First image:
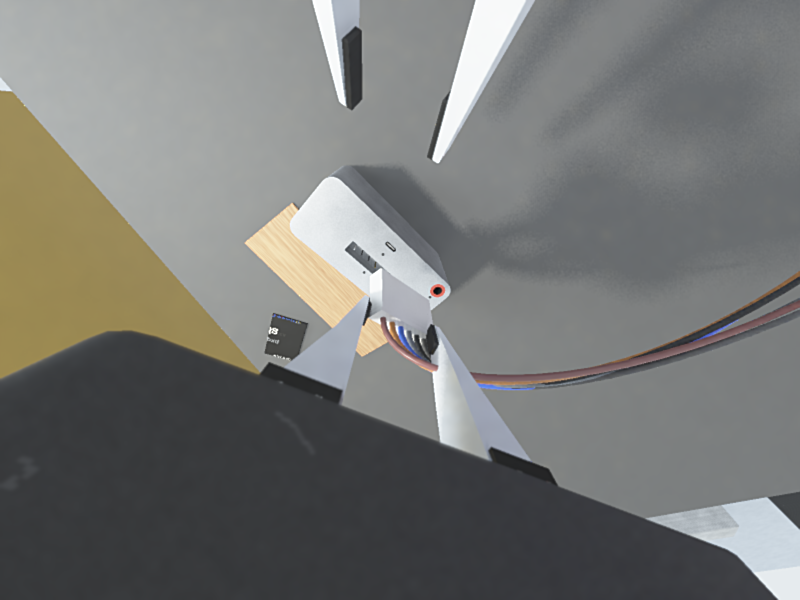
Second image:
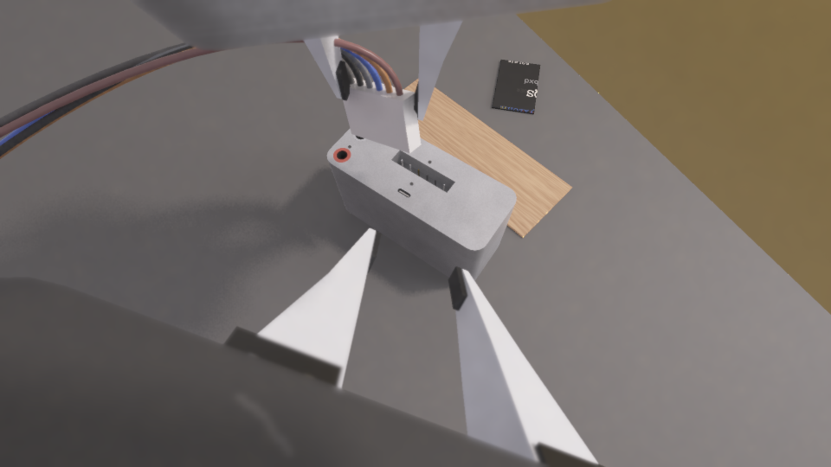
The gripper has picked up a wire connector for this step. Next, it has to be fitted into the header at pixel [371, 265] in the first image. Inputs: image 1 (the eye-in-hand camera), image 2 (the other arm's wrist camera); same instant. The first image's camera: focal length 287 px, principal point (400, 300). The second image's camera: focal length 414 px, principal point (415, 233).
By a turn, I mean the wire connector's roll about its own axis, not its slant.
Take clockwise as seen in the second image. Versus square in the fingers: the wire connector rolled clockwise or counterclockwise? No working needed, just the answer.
clockwise
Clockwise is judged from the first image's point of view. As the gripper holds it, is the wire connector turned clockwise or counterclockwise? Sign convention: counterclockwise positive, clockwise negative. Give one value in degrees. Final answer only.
-25
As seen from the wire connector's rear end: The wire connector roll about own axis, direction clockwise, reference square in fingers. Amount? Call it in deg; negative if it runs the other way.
25
